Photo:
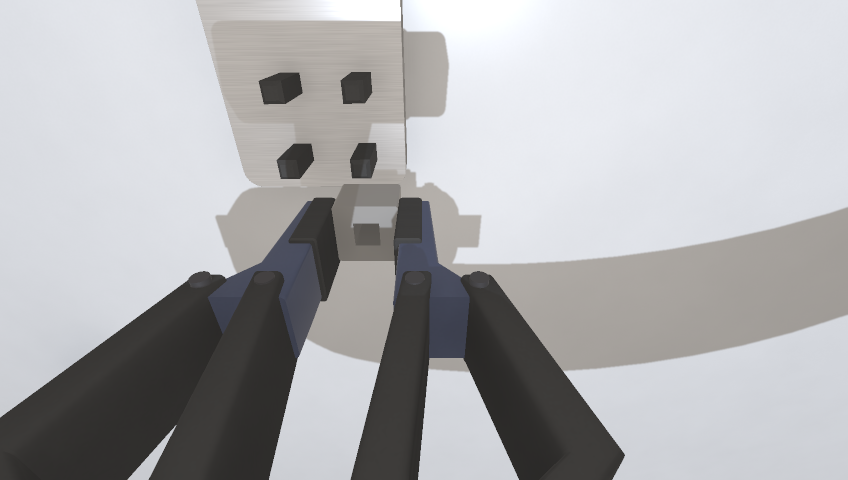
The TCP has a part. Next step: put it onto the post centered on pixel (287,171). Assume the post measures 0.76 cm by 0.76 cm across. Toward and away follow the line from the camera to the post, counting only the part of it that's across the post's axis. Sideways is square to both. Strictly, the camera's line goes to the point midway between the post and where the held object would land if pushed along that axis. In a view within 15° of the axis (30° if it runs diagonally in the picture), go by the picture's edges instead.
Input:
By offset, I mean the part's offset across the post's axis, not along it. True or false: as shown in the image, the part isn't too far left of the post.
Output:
True
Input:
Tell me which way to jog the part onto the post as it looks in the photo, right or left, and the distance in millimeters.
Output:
Left, 34.9 millimeters
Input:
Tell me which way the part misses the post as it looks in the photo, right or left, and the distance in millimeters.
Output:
Right, 34.9 millimeters
